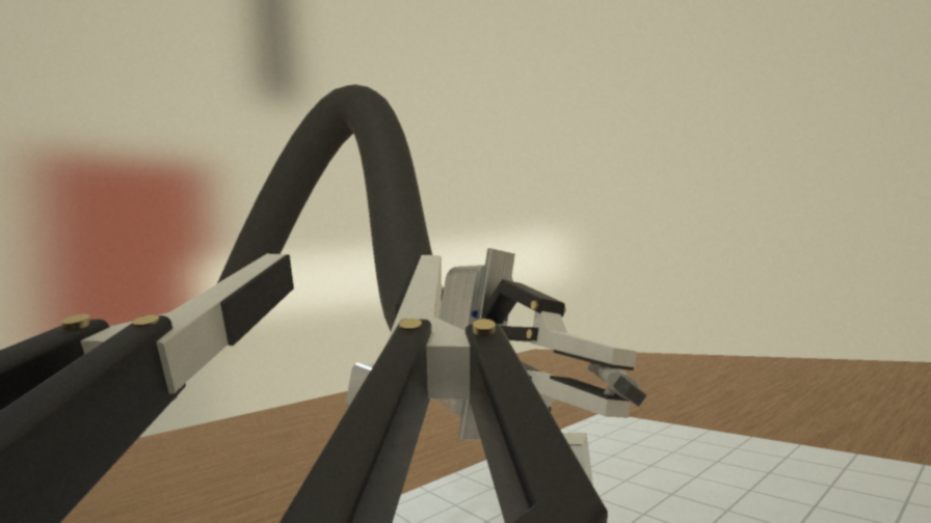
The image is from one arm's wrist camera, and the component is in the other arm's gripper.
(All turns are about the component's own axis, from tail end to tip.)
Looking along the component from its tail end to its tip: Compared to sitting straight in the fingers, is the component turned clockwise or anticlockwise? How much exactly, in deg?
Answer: Anticlockwise, 27 degrees
